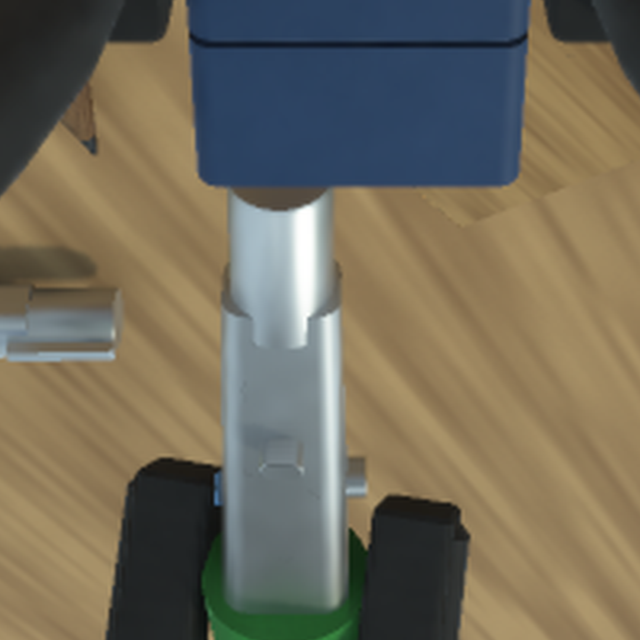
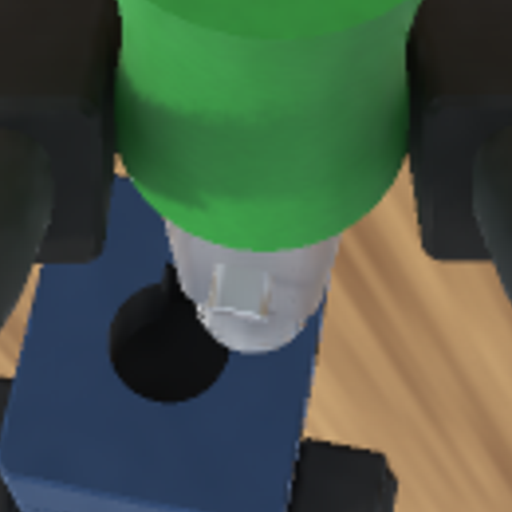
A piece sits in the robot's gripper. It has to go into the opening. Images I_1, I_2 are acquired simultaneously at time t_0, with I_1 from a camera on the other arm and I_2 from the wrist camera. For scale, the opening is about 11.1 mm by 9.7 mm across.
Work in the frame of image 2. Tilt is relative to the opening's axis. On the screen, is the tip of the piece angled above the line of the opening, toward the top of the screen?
Yes
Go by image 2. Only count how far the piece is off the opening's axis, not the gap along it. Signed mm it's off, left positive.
-6.5 mm
